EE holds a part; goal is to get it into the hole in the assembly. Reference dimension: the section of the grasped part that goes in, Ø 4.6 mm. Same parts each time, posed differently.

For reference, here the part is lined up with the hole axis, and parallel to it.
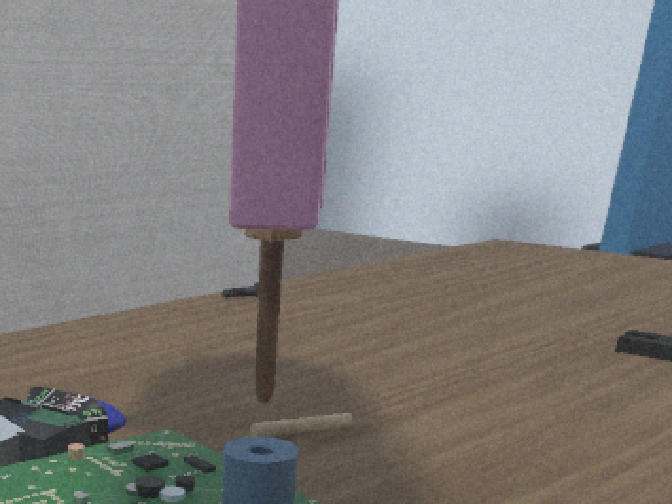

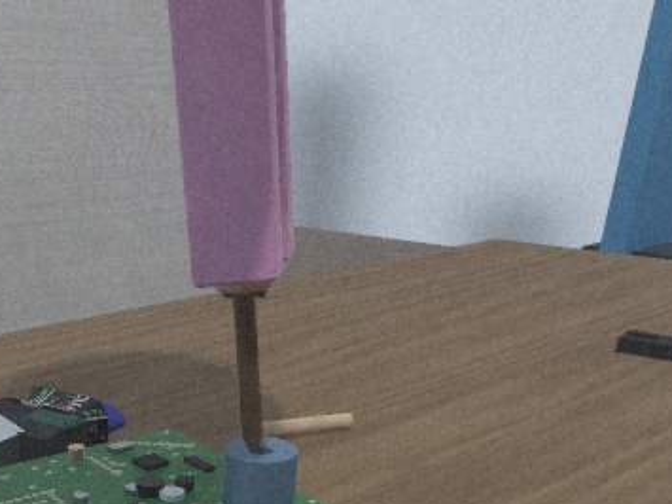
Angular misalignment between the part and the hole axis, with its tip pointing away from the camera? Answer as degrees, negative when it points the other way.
-2

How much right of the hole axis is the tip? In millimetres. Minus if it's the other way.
-1.7
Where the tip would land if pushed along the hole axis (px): (253, 455)
